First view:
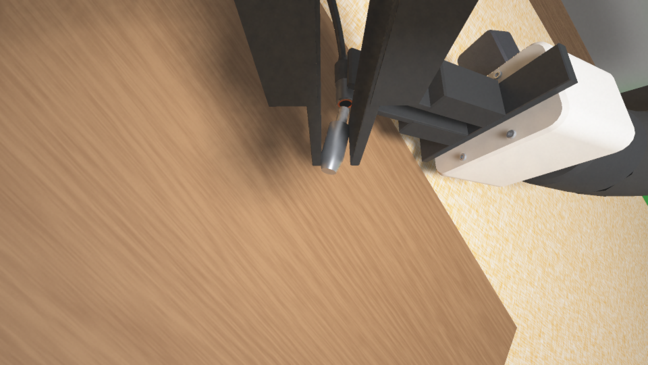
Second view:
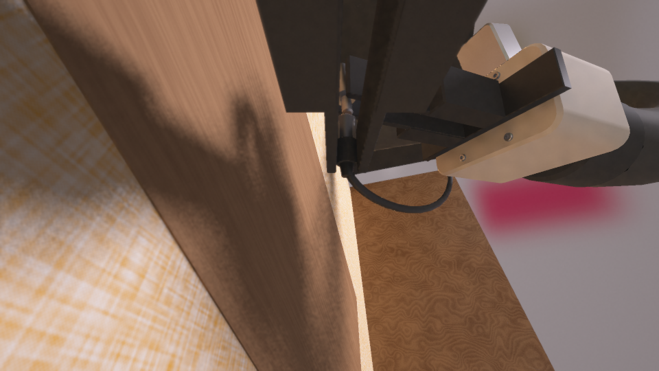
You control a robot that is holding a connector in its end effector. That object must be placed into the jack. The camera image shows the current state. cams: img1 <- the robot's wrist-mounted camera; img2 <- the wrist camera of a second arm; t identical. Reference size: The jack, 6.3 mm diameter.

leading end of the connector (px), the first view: (344,108)
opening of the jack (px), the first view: (345,104)
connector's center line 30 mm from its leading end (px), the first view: (331,161)
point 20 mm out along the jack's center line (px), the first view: (347,139)
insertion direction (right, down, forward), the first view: [-0.02, -0.95, 0.32]
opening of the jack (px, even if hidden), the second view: (345,118)
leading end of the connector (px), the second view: (347,113)
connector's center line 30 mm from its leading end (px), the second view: (342,74)
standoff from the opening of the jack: 4 mm
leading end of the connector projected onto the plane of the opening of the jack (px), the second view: (347,119)
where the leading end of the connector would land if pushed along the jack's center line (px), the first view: (344,102)
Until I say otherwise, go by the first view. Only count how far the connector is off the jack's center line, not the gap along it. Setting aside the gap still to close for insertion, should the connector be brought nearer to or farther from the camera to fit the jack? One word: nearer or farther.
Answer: farther
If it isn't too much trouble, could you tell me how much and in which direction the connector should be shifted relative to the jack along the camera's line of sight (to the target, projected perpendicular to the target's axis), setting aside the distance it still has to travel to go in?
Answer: 1 mm away from the camera
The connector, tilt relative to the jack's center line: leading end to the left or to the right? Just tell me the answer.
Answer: right
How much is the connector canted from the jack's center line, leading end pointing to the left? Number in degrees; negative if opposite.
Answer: -14
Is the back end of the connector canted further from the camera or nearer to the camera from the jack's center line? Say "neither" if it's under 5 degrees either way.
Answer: neither
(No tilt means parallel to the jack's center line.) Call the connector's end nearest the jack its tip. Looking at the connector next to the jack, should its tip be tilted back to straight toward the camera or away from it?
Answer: Its tip should be tilted back toward the camera.
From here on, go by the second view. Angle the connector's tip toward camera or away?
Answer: away
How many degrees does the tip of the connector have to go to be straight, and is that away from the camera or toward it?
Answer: 14°, away from the camera
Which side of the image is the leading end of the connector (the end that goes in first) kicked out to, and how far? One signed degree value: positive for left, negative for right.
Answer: -5°
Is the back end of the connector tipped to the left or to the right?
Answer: left
